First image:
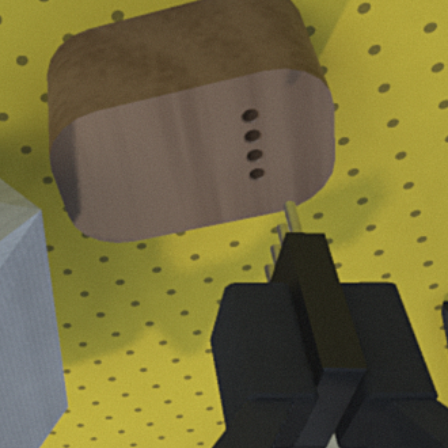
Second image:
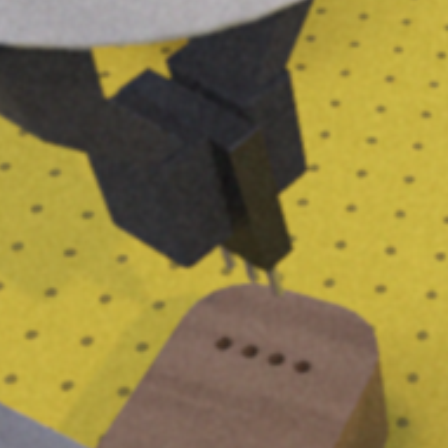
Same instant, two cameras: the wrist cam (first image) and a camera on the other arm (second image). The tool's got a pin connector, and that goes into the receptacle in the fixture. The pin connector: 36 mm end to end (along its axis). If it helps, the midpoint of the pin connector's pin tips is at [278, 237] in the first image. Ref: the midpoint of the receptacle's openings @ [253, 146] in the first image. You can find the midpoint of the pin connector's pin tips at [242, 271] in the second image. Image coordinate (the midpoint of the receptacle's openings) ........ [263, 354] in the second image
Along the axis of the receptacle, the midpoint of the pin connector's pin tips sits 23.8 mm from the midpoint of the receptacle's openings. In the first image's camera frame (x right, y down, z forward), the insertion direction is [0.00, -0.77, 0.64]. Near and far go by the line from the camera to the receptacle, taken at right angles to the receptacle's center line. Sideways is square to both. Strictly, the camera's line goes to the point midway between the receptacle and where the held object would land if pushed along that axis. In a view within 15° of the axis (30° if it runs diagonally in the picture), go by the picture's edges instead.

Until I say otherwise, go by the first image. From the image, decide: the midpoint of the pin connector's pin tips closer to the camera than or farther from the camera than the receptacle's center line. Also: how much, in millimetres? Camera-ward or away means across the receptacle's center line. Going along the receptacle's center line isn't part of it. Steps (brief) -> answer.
The first image: leading end at [278, 237], receptacle at [253, 146]
The second image: leading end at [242, 271], receptacle at [263, 354]
Let g be the gap along the axis, d the offset away from the first image's camera, and s the offset to the right in the first image
s ≈ 0.0 mm
In the first image it looks 16.5 mm out along the axis: 0.68 g + 0.73 d = 16.5
In the second image it looks 14.1 mm out along the axis: 0.6 g - 0.42 d + 0.68 s = 14.1
Solving: g = 23.8 mm, d = 0.4 mm
Answer: 0.4 mm farther
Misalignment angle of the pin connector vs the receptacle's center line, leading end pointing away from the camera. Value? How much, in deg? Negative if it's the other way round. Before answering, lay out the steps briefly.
Leading end at [278, 237]
30 mm back along its center line: [315, 378]
If it were straight, that would be at [318, 382]
The difference has a component of 4.3 px closer to the camera
At about 3.48 px/mm, that's 4.3 / 3.48 = 1.2 mm
Its rear end leans asin(1.2 / 30) = 2° that way, so its leading end points farther from the camera
Answer: 2
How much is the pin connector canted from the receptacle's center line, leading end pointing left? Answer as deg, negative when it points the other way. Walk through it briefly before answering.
Leading end at [278, 237]
30 mm back along its center line: [315, 378]
If it were straight, that would be at [318, 382]
The difference has a component of 1.6 px left
At about 6.96 px/mm, that's 1.6 / 6.96 = 0.2 mm
Its rear end leans asin(0.2 / 30) = 0° that way
Answer: 0
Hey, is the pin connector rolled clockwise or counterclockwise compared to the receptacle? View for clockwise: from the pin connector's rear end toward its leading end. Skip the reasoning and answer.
Clockwise
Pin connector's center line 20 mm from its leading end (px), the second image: [214, 186]
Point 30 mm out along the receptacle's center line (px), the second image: [233, 246]
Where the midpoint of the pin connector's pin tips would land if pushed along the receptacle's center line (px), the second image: [265, 354]
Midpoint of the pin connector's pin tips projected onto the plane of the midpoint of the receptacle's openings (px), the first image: [254, 147]
